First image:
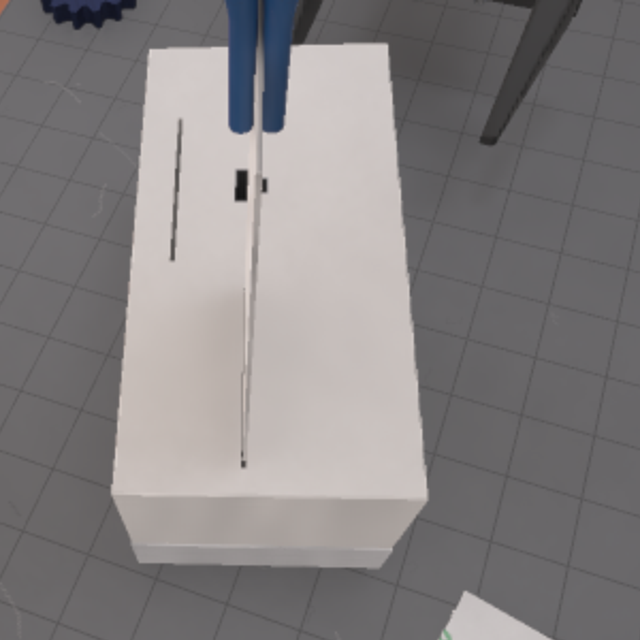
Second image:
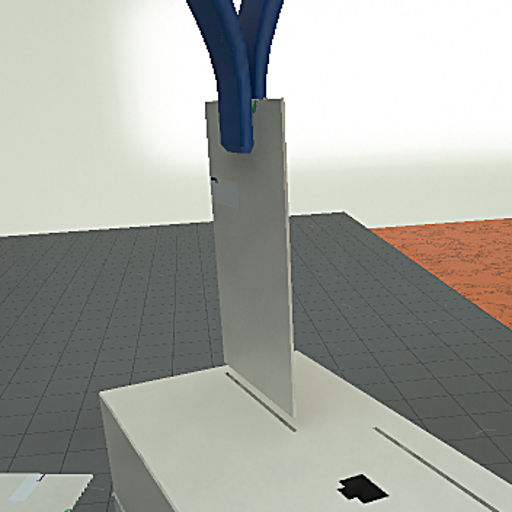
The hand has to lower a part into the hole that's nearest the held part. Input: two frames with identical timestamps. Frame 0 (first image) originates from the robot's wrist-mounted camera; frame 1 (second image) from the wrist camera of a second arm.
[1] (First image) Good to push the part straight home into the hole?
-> Yes. It's lined up and straight, so guide it straight in.
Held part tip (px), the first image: x=245, y=365
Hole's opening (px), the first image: x=245, y=373
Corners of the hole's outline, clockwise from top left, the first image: x=243, y=290, x=248, y=290, x=246, y=464, x=241, y=464
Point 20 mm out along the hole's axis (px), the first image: x=247, y=327
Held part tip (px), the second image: x=256, y=387
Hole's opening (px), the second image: x=257, y=399
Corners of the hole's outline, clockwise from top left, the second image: x=225, y=374, x=228, y=373, x=296, y=429, x=292, y=430
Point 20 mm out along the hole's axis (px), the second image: x=253, y=340
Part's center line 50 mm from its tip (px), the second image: x=247, y=231
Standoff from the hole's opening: 4 mm
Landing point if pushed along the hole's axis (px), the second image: x=257, y=399
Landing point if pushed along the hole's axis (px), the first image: x=245, y=373
